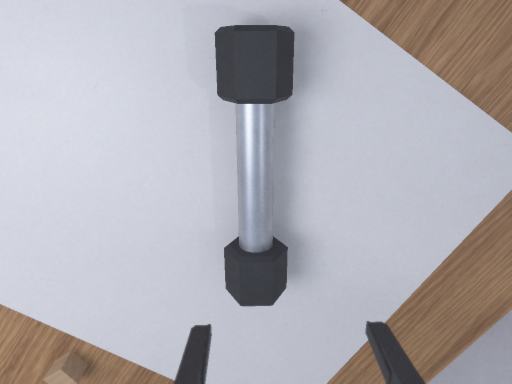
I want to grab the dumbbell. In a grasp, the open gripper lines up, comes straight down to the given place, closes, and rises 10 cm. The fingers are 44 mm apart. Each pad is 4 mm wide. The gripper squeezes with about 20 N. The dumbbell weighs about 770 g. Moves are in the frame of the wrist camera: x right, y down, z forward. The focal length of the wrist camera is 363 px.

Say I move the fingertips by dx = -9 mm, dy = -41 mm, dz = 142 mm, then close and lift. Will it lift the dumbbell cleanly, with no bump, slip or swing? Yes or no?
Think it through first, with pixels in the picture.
Open fingertips: [224, 189] and [289, 188]
Their height above the table: 18 mm
Way in: clear.
The fingers overlap it by 14 mm from their tips.
Width at the pads: 23 mm
Once gripped, the pads press on it head-on.
Weight: about 770 g
Center of mass: [255, 177], 9 mm horizontally from the middle of where it's gripped
The pads can hold that.
Answer: Yes

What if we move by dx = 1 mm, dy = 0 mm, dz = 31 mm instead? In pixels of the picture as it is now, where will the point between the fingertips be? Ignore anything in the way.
[284, 296]

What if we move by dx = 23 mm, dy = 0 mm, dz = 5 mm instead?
[363, 321]

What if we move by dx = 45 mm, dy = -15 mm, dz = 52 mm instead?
[383, 246]

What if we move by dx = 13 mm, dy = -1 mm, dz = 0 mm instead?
[335, 323]

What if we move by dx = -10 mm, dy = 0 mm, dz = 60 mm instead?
[253, 277]

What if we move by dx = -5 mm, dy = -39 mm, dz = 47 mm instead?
[265, 190]

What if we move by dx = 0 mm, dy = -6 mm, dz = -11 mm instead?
[292, 320]
